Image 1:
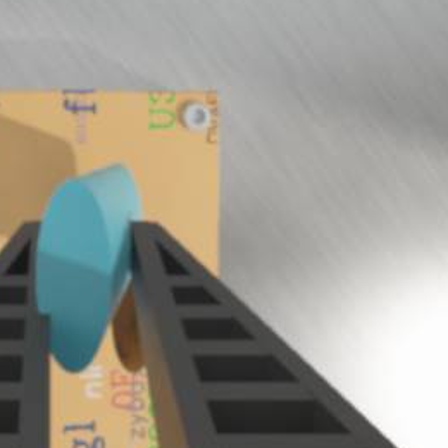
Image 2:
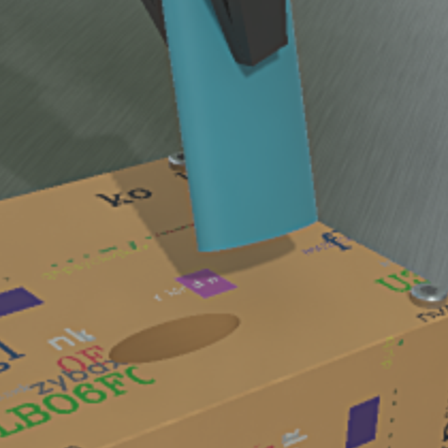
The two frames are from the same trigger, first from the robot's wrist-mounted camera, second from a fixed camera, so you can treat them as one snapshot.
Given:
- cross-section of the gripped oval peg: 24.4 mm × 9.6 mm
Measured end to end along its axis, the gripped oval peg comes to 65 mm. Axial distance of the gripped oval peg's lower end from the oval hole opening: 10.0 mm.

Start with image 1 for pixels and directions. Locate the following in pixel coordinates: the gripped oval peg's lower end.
(118, 223)
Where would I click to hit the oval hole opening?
(133, 316)
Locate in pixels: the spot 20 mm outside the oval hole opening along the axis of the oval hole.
(159, 339)
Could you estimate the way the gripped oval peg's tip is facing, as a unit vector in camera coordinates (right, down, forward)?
[0.16, -0.02, 0.99]
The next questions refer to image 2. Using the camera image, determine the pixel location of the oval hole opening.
(176, 337)
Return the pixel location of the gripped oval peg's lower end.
(259, 234)
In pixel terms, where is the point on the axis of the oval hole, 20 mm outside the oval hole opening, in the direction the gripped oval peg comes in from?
(181, 221)
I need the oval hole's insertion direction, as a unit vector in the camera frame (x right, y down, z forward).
[-0.07, 0.88, 0.46]
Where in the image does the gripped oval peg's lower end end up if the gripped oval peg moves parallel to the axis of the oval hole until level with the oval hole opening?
(255, 288)
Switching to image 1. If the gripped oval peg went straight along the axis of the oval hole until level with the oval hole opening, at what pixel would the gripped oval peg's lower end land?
(107, 218)
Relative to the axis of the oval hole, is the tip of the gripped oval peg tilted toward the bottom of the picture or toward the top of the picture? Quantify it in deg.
down, 1°
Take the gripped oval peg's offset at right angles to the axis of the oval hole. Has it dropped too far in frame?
No
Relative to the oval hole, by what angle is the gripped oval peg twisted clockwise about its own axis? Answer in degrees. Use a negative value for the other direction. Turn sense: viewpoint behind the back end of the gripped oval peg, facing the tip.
0
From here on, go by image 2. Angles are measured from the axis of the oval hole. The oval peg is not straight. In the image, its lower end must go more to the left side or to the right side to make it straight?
left
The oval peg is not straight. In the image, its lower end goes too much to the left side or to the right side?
right
